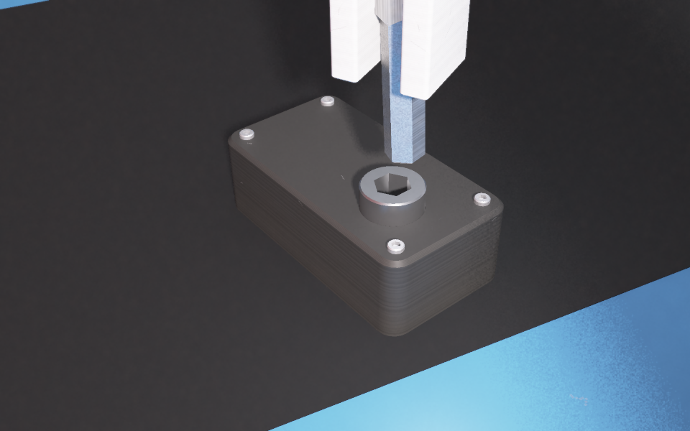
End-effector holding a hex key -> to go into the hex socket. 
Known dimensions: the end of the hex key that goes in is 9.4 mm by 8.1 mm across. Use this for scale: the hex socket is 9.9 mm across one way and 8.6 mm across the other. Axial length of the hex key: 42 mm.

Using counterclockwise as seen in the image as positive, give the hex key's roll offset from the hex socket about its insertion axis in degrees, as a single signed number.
10
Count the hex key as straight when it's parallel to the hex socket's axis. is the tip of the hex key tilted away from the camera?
no
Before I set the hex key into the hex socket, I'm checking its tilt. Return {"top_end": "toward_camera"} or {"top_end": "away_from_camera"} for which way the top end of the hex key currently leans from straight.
{"top_end": "away_from_camera"}
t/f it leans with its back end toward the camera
false
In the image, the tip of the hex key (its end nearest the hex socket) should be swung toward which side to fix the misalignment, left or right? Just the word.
left
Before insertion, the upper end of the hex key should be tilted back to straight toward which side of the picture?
Right
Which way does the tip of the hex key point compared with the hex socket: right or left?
Right
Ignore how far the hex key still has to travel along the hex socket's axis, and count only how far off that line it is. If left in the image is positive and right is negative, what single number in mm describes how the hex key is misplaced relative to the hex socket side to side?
-2.7 mm
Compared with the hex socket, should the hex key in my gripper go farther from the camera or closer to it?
It should go farther from the camera.
